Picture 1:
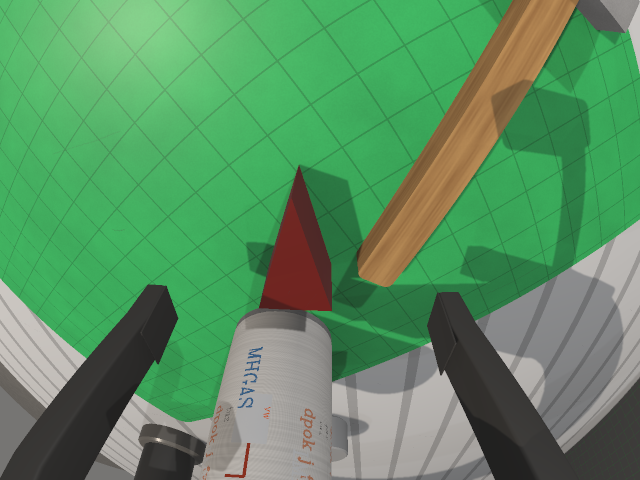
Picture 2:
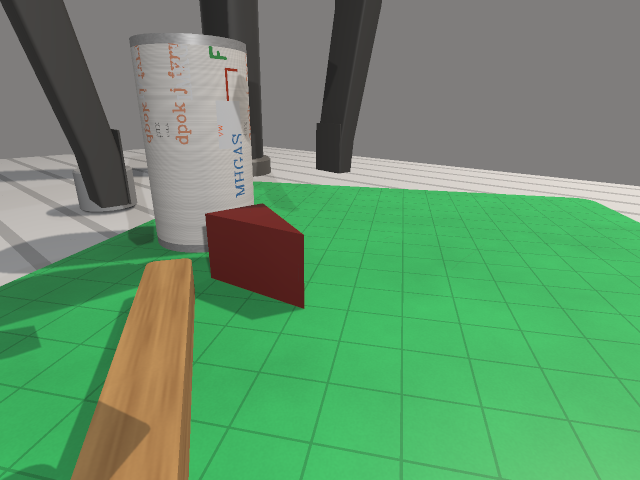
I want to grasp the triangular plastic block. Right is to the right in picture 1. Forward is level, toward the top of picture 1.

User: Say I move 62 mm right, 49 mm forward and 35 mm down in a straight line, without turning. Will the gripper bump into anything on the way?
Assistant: Yes.
